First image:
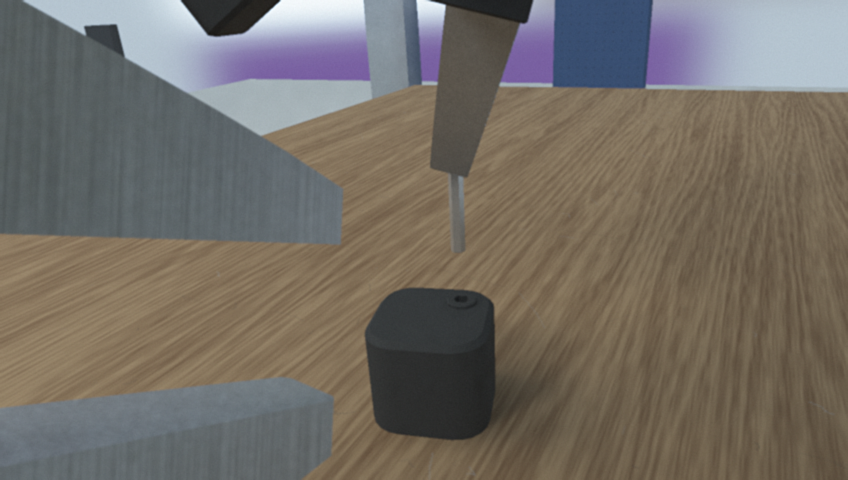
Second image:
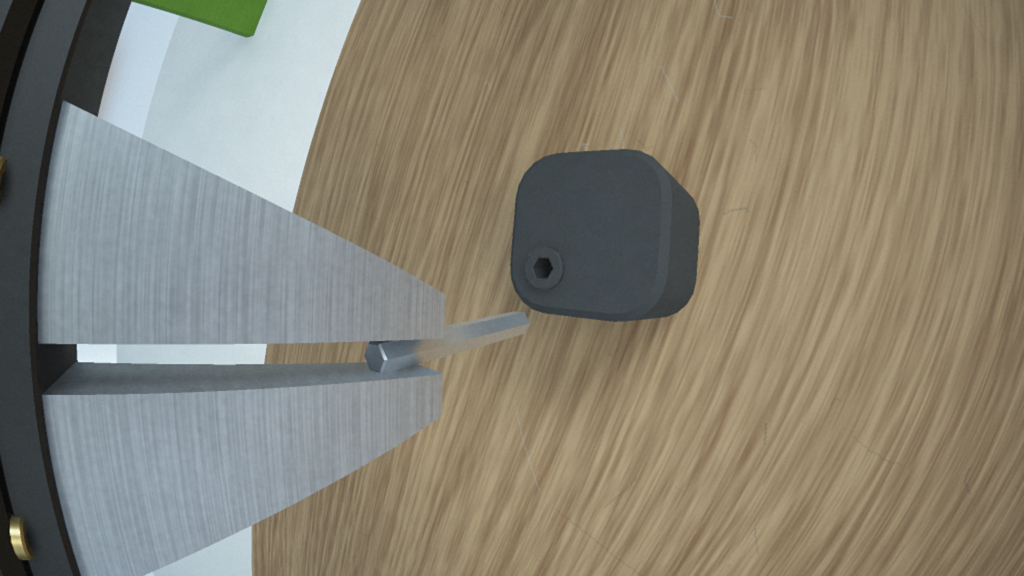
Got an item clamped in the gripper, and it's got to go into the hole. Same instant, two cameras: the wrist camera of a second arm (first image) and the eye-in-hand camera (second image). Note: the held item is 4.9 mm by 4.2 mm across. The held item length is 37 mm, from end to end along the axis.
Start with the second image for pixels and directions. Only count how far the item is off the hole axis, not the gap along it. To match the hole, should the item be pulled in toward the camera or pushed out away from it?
Pushed out
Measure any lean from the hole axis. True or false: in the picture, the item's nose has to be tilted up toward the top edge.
False
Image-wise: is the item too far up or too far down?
Too far down
